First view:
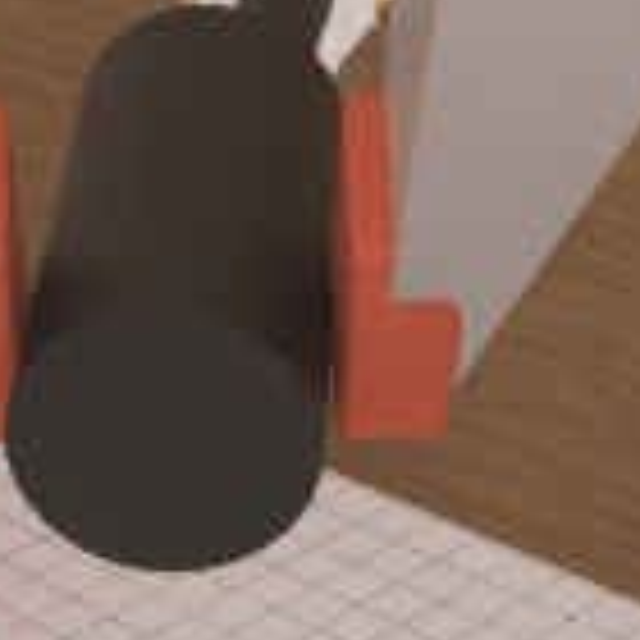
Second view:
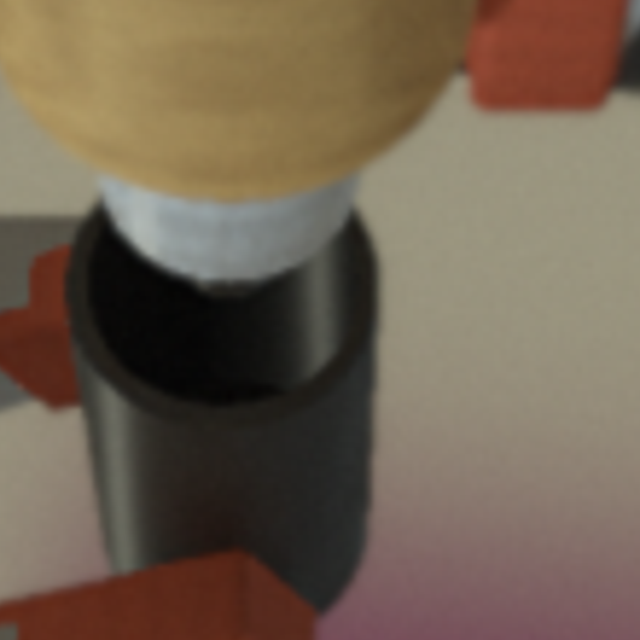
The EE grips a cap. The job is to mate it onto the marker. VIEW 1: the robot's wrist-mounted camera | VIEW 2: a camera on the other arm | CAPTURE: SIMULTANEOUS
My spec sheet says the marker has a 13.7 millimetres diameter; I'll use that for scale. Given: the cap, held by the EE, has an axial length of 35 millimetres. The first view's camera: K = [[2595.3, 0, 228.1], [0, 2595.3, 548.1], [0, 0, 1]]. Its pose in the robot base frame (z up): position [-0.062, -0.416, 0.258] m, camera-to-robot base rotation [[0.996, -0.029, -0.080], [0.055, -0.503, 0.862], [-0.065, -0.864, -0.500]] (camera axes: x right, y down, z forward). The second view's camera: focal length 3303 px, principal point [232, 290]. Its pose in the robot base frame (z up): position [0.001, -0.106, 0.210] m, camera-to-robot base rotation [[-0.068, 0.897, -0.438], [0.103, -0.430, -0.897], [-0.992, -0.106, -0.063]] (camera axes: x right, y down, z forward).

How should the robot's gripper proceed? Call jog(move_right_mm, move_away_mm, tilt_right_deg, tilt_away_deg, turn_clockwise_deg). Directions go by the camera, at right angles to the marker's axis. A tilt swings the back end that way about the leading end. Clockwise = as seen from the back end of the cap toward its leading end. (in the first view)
jog(4.1, 0.1, 1, -1, 0)
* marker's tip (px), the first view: [281, 59]
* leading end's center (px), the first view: [211, 125]
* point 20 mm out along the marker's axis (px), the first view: [270, 205]
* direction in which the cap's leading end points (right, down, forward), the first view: [0.07, -0.61, 0.79]
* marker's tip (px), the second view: [230, 260]
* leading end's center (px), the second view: [222, 280]
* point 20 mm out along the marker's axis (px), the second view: [231, 423]
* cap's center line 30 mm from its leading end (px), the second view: [234, 489]
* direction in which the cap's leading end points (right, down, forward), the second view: [-0.02, -0.42, -0.91]
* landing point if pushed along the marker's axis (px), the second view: [221, 187]
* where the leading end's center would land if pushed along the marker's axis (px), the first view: [220, 52]
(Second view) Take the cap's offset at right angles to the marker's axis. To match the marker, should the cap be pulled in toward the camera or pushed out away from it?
Pulled in
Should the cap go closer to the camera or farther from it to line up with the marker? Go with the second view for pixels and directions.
Closer
